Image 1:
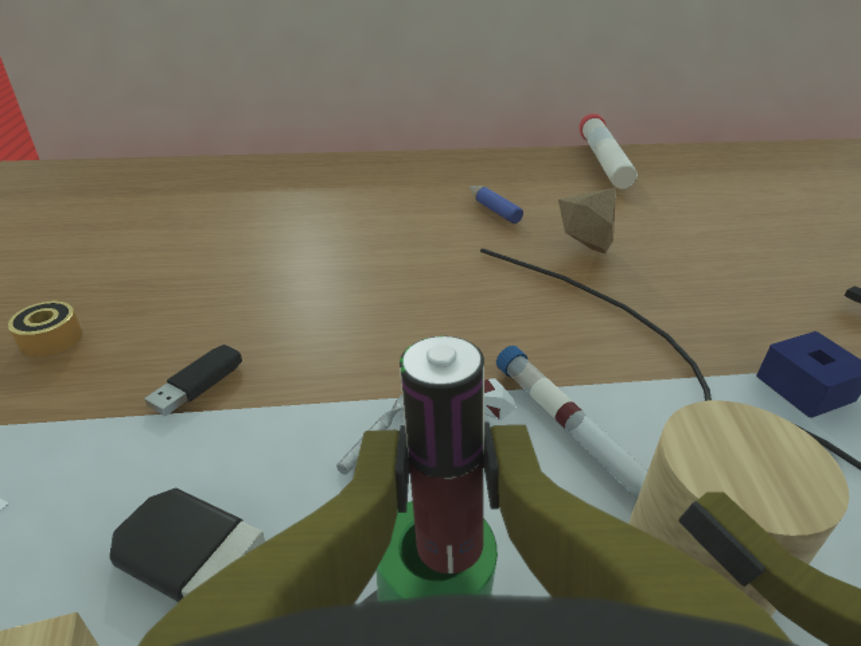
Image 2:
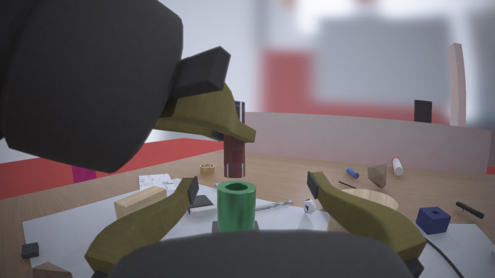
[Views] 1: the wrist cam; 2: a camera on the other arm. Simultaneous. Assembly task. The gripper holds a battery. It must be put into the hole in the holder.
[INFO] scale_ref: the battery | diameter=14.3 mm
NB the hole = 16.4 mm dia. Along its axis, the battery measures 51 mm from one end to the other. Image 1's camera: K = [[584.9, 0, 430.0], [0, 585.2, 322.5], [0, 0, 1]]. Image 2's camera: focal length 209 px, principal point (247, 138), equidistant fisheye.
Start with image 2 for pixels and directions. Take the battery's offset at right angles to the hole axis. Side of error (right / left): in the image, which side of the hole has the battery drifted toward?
Left

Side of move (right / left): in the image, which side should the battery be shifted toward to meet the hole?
Right

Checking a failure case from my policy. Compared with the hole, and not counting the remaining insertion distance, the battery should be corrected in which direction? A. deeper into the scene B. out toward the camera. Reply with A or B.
A

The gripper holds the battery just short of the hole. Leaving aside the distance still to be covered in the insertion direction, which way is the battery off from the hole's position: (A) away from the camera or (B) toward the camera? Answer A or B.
B

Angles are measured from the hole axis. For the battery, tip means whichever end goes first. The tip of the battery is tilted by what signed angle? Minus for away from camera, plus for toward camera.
+4°

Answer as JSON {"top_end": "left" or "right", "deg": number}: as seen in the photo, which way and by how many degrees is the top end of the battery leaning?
{"top_end": "left", "deg": 2}
